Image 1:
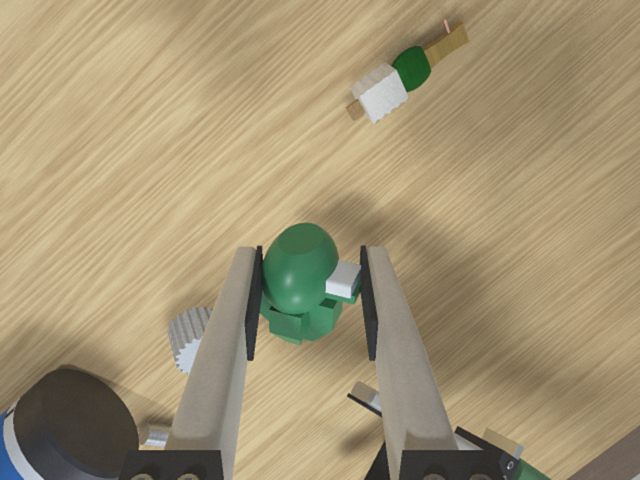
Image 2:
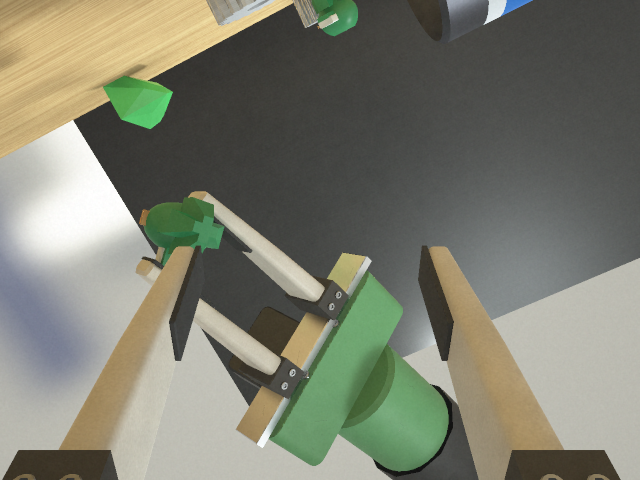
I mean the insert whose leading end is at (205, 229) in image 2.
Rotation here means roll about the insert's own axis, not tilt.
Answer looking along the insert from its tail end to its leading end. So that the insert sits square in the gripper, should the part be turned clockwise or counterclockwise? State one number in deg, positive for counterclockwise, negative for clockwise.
21
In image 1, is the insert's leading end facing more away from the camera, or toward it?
away
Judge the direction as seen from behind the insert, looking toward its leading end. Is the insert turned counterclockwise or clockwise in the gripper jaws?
clockwise
